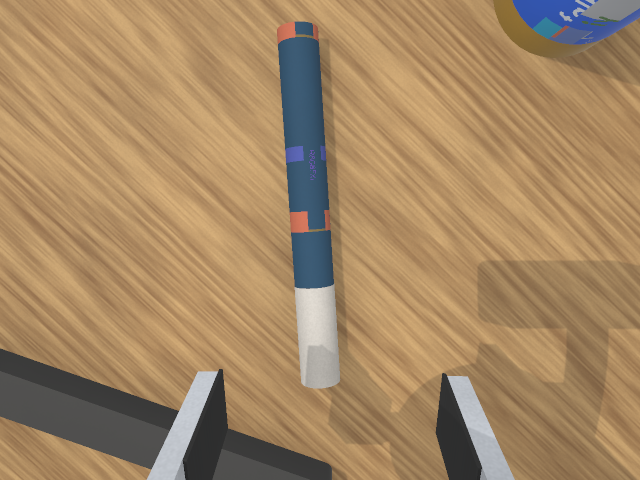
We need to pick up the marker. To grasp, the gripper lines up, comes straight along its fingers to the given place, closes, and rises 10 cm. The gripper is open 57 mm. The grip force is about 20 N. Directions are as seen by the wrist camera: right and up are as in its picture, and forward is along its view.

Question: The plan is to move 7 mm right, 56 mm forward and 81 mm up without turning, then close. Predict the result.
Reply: It's held firmly, and lifts cleanly.
